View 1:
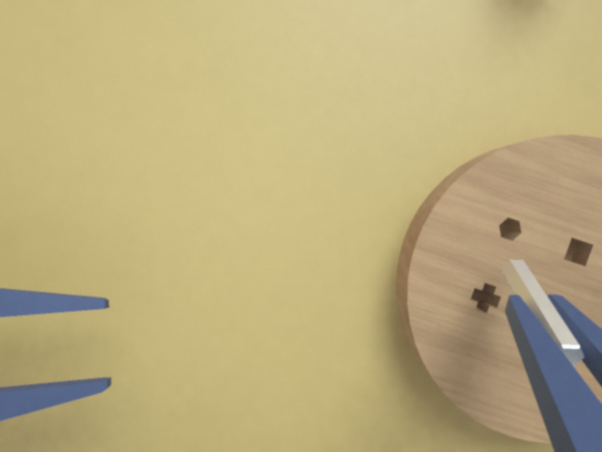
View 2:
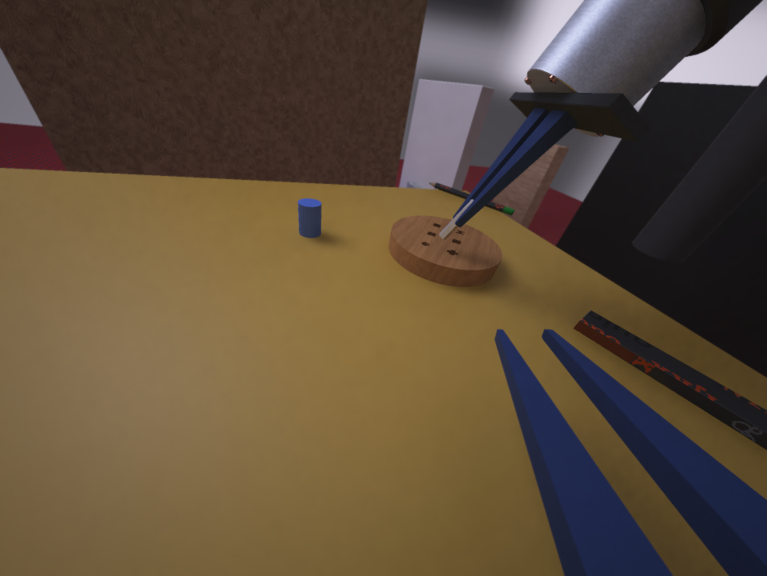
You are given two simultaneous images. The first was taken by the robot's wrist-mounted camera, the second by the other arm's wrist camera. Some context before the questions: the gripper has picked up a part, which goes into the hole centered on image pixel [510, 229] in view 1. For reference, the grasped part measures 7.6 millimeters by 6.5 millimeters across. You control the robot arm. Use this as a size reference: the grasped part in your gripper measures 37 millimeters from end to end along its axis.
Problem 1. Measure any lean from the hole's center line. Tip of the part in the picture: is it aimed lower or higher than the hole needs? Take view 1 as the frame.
higher

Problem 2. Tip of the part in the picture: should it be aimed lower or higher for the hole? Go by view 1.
lower

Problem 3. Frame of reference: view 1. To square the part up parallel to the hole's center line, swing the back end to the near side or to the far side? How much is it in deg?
Far side, 1°

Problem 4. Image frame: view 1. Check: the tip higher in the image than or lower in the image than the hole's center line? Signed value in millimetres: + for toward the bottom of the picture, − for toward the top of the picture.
11.6

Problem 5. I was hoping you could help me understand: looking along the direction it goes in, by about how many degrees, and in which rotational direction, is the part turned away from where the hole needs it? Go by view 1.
18° counterclockwise

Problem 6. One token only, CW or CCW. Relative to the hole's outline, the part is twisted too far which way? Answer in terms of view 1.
CCW

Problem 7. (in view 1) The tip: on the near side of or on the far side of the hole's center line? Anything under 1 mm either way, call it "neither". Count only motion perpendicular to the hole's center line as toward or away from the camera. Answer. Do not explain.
Near side
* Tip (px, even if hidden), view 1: [513, 268]
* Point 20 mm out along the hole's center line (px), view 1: [545, 233]
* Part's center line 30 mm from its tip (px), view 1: [555, 337]
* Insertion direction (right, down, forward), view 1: [-0.01, -0.06, 1.00]
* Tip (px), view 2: [442, 237]
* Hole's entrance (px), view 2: [425, 243]
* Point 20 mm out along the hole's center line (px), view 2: [431, 221]
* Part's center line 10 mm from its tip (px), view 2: [450, 228]
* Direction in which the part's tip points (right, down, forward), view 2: [-0.54, 0.58, 0.60]
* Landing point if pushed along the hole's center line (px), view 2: [438, 248]
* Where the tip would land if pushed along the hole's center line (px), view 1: [497, 263]

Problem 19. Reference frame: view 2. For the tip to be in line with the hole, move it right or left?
Left

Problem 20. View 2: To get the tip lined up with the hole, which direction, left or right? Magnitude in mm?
Left, 11.6 mm

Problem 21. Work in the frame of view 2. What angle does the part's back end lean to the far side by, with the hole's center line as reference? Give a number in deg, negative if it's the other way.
0
